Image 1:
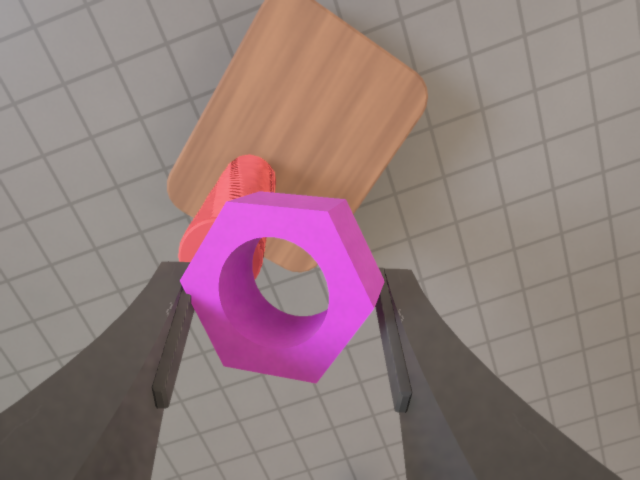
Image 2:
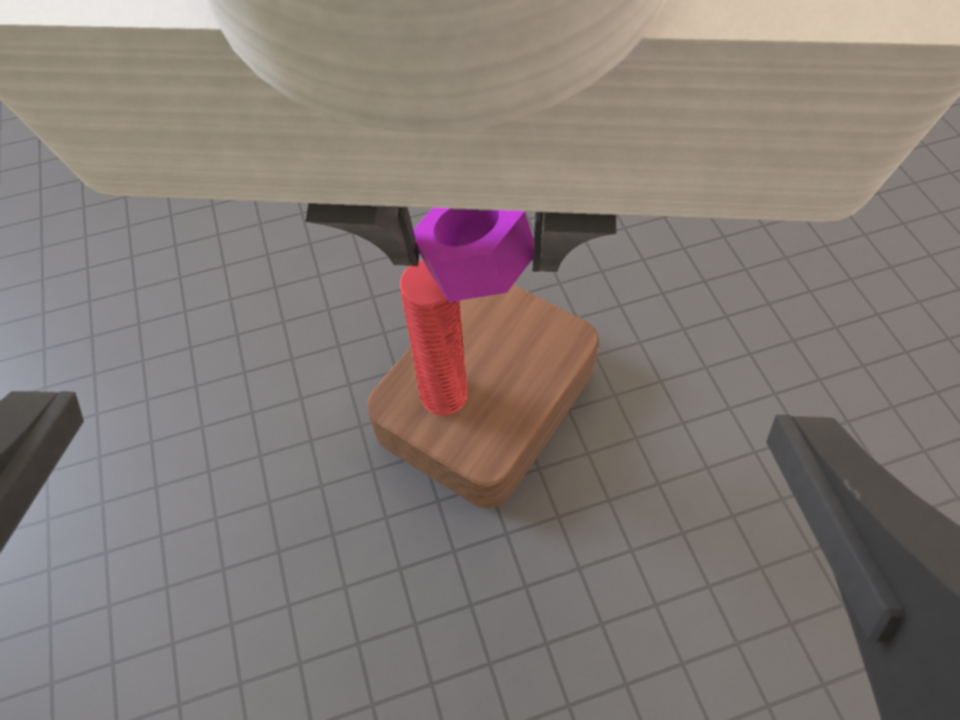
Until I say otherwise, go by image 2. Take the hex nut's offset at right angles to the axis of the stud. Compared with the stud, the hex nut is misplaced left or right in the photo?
Right
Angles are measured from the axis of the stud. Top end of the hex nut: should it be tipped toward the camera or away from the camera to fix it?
toward
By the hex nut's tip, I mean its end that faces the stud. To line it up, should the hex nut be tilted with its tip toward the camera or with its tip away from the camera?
Tilt it 10° with its tip away from the camera.
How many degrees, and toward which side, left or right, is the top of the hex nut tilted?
15 degrees, left
